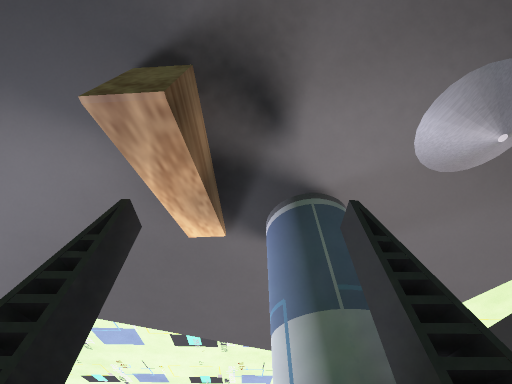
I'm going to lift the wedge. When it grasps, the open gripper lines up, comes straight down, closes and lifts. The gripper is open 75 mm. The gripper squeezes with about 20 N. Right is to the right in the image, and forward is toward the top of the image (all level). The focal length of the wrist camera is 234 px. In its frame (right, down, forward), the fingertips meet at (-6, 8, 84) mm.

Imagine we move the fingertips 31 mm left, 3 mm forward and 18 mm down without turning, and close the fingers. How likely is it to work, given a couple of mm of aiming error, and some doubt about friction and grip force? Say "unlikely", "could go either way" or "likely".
could go either way

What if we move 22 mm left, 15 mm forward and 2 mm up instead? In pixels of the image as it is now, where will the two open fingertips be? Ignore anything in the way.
(49, 183) and (287, 184)

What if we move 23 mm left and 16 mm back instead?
(92, 242) and (278, 242)

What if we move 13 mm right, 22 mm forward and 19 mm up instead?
(128, 201) and (442, 203)

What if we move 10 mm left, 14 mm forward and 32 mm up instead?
(12, 270) and (358, 272)
